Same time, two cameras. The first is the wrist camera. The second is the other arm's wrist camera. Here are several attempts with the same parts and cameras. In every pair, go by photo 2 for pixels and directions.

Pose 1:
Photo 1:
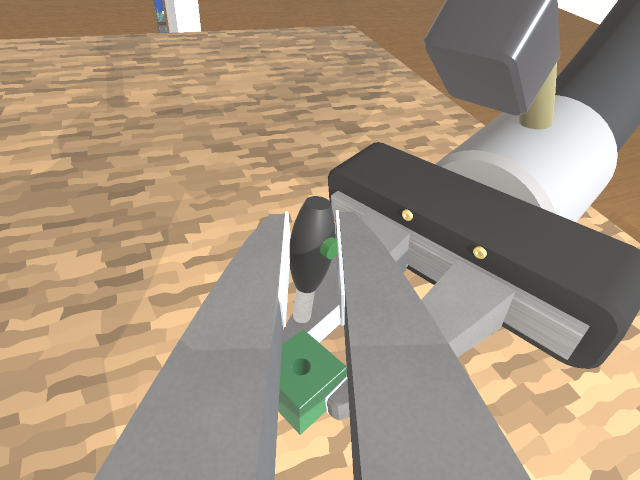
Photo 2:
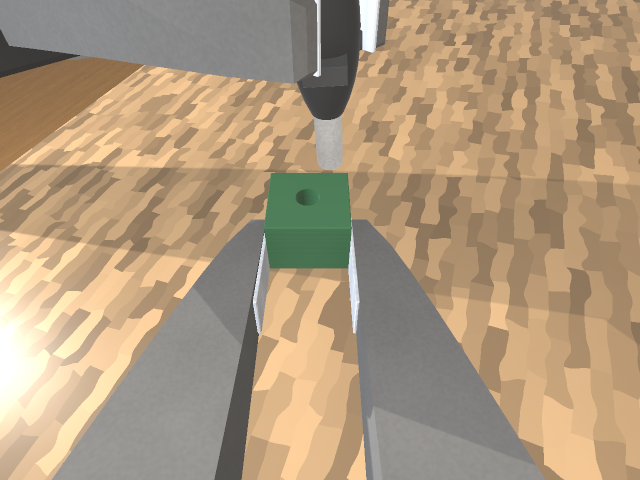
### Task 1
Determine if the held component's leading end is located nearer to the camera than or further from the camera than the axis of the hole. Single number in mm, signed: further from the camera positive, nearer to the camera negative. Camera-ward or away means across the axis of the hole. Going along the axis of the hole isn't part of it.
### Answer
-5.4
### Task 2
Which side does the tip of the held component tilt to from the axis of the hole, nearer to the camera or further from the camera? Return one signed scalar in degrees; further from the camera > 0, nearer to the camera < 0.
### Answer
+5
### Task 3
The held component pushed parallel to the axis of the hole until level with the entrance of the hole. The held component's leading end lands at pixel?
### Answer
(328, 211)
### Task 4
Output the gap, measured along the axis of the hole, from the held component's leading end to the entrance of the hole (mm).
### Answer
15.3

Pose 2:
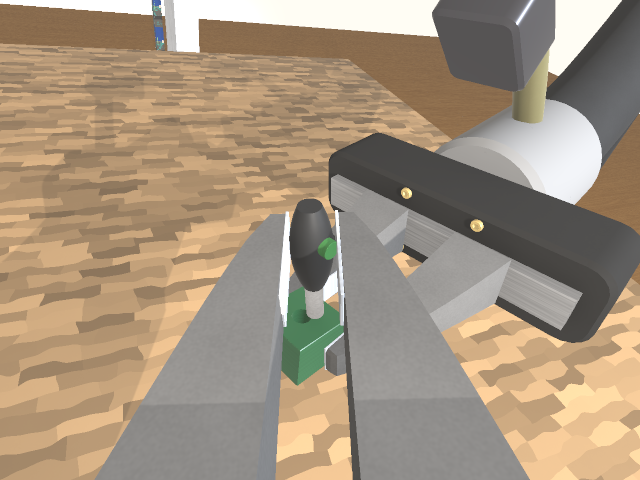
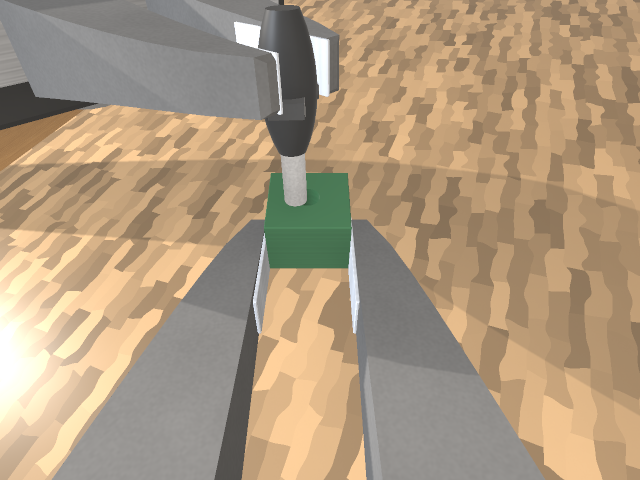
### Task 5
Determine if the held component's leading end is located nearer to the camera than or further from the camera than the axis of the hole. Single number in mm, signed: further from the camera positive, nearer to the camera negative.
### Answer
-3.0
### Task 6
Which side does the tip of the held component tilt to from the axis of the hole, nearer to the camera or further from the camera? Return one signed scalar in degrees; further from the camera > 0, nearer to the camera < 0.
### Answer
-10
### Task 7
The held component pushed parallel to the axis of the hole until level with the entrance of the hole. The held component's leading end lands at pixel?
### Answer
(296, 205)
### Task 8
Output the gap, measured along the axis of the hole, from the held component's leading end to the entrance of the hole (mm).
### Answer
1.8

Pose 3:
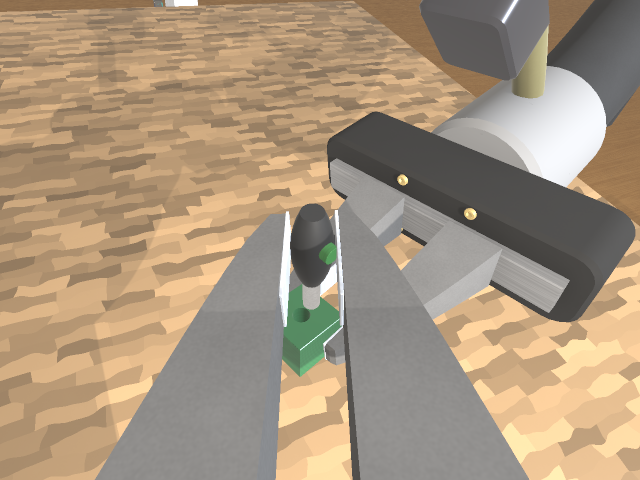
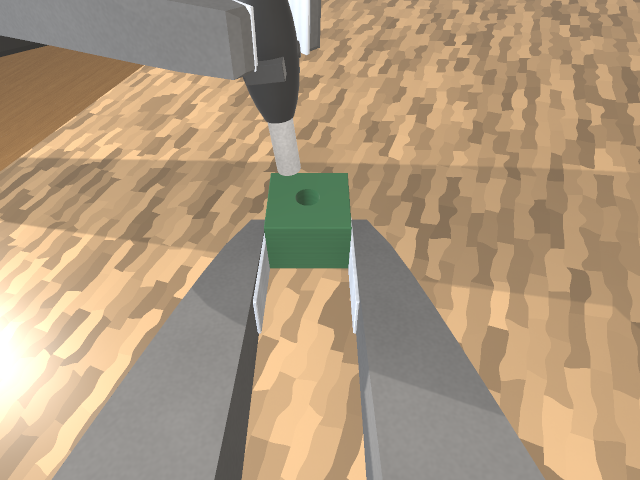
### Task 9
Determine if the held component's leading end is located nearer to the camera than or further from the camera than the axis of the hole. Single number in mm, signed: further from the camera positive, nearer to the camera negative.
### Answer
-0.5
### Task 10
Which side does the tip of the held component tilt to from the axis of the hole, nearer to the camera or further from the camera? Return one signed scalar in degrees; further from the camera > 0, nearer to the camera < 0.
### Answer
-6
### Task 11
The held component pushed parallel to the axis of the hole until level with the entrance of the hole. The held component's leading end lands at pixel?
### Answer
(291, 199)
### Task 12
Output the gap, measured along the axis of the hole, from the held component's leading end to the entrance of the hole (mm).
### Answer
9.5

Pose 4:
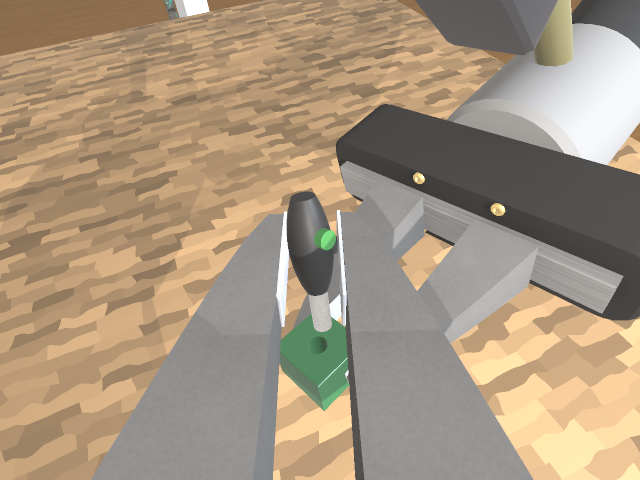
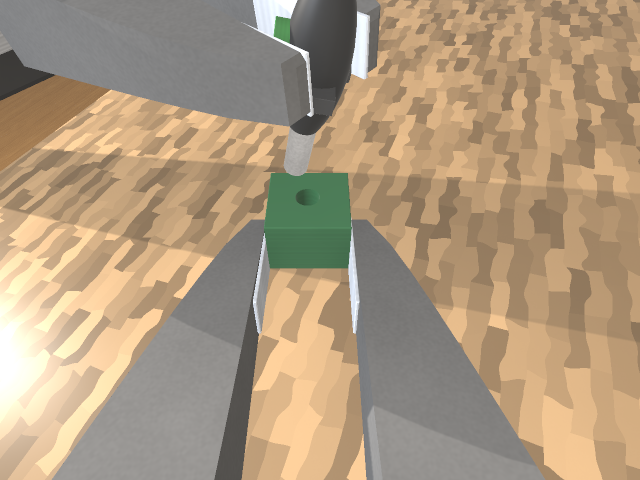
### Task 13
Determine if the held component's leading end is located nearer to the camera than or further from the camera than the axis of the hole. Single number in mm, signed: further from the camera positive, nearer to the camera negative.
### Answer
-1.5
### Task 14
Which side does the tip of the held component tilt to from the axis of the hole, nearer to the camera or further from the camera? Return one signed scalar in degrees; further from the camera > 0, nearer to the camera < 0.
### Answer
+11
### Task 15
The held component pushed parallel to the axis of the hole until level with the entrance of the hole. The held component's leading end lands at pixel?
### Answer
(297, 201)
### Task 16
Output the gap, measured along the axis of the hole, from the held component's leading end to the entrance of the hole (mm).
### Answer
11.0

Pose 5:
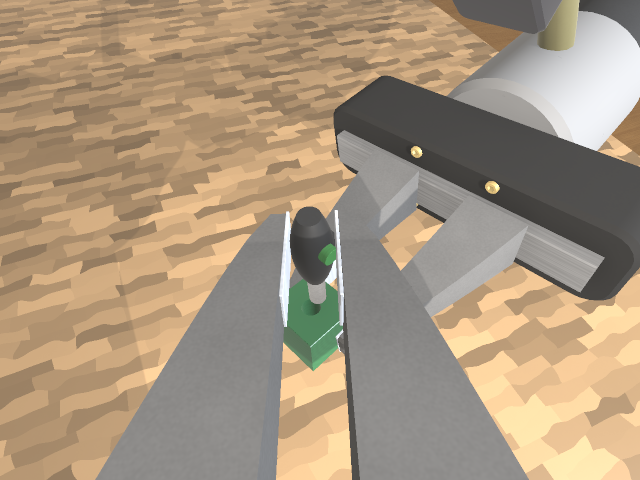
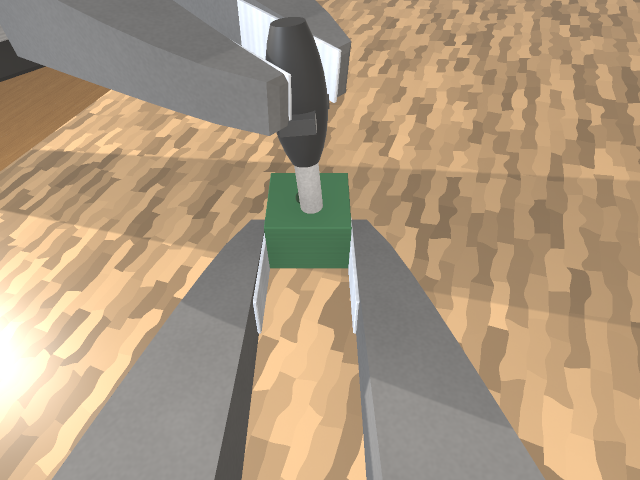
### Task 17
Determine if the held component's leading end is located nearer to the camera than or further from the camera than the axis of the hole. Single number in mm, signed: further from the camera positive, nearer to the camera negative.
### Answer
-4.2
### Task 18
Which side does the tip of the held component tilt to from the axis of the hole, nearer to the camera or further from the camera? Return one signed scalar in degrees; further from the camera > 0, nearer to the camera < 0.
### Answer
-6
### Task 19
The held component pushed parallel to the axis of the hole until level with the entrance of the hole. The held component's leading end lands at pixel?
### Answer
(311, 208)
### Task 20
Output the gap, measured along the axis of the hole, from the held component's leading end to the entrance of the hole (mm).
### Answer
0.5

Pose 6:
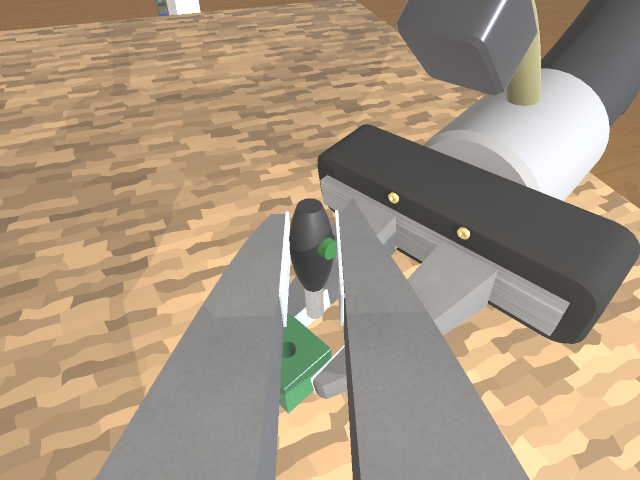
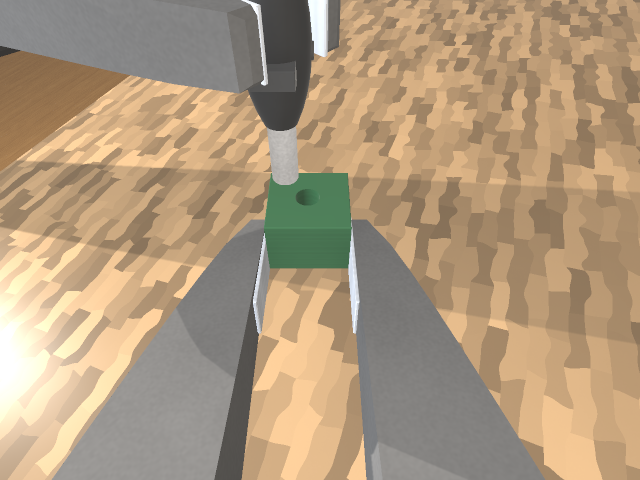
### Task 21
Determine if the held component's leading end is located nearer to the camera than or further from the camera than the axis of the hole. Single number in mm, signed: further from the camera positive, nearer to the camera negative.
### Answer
-9.5
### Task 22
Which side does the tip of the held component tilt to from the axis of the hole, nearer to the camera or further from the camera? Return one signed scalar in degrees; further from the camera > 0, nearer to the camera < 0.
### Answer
0
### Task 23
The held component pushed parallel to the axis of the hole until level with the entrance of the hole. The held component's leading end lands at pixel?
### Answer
(289, 224)
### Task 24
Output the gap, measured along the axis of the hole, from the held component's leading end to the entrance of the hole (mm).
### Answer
14.7
